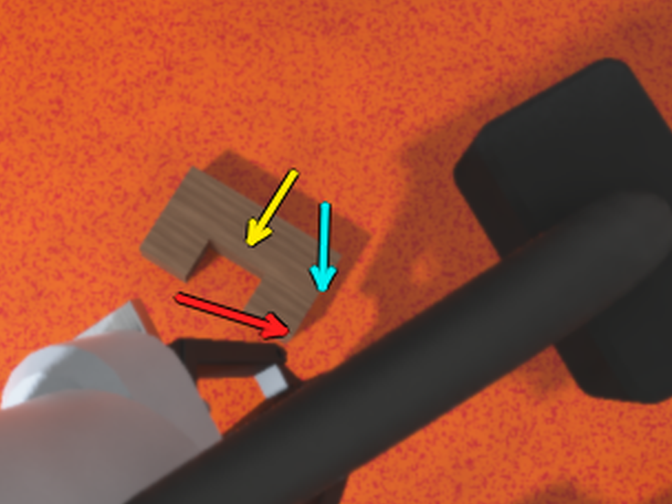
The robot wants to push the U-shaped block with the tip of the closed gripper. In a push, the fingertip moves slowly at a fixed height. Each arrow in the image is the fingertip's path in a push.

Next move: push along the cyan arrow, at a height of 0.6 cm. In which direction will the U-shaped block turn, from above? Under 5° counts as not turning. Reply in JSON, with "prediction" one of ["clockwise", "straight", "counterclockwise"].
{"prediction": "clockwise"}
